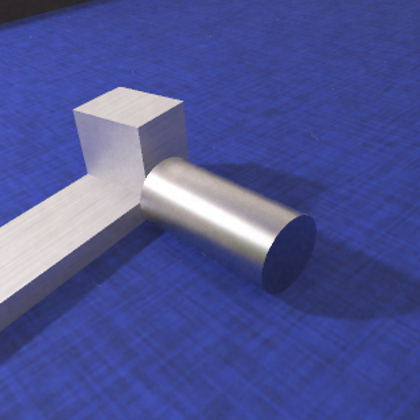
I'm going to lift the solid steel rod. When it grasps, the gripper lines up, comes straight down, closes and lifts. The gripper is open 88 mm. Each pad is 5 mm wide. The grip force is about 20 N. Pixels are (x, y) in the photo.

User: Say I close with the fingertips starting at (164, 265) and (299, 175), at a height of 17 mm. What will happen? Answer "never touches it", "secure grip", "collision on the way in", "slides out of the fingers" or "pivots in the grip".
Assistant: secure grip
